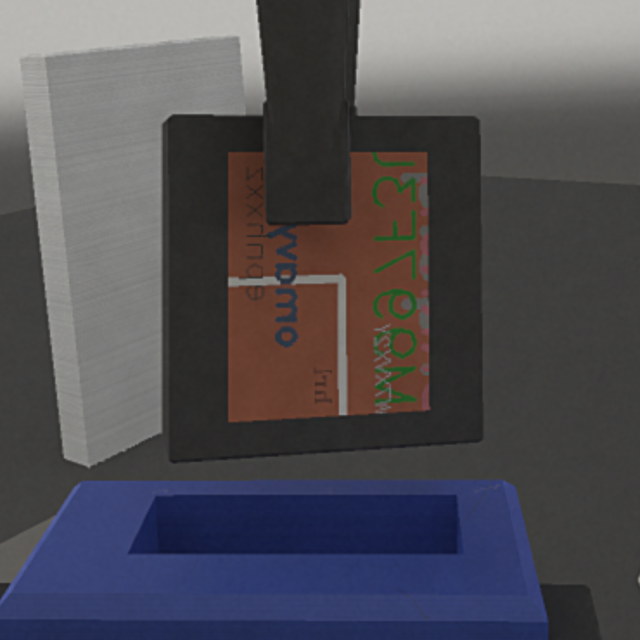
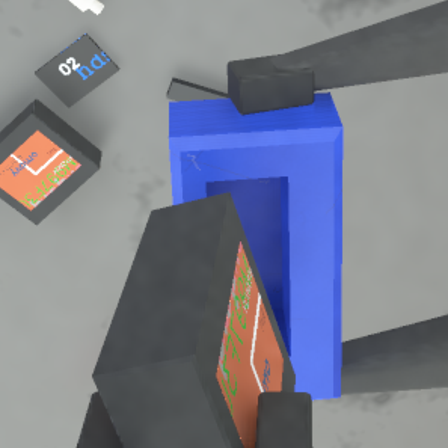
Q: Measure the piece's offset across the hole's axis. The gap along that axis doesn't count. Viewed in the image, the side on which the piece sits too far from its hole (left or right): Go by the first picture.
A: Right

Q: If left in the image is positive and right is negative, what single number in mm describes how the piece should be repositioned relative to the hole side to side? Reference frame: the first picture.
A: +3.1 mm

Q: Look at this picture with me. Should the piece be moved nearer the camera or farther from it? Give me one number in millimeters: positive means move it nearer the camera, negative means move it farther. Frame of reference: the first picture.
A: +5.1 mm

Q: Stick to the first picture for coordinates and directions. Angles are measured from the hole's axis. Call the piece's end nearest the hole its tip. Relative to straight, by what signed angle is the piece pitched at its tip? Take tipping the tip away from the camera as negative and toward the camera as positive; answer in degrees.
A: +9°

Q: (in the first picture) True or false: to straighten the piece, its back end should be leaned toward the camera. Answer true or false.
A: true
